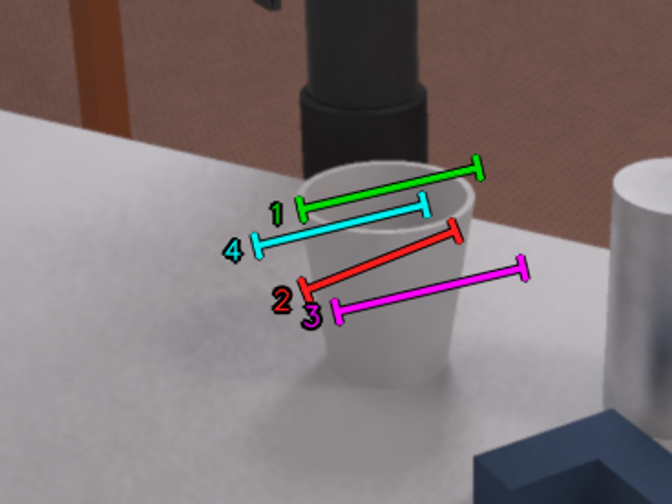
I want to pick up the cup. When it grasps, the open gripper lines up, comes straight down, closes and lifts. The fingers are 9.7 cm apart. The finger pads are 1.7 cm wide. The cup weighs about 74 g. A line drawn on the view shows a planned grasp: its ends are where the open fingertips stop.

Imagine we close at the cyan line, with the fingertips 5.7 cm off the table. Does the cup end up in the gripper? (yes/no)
no
